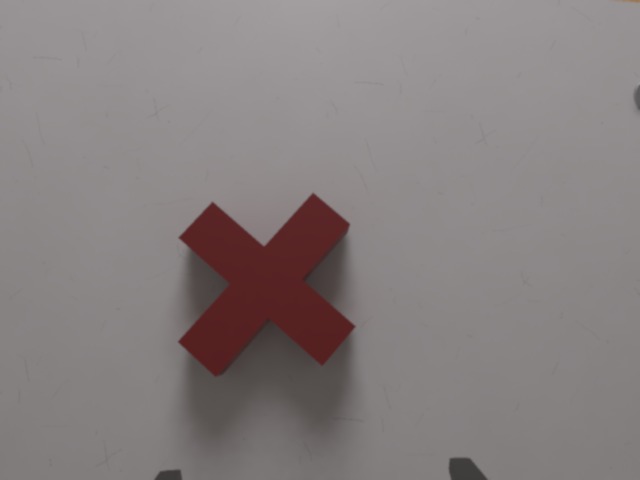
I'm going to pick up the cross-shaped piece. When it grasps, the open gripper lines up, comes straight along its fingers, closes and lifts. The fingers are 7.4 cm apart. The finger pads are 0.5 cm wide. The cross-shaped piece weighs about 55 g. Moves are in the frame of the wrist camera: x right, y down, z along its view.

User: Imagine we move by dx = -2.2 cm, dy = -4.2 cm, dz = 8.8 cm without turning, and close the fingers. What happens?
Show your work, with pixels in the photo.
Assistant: Open fingertips: (183, 292) and (352, 286)
Their height above the table: 1.3 cm
Way in: clear.
The fingers overlap it by 0.9 cm from their tips.
They meet a corner or a slope.
That's too steep for friction to hold.
Answer: It slips out of the fingers as they lift.

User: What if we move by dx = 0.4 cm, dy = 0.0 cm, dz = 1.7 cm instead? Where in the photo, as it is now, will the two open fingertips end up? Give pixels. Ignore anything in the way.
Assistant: (209, 450) and (449, 440)

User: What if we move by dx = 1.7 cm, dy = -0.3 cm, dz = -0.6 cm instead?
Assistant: (241, 473) and (519, 461)
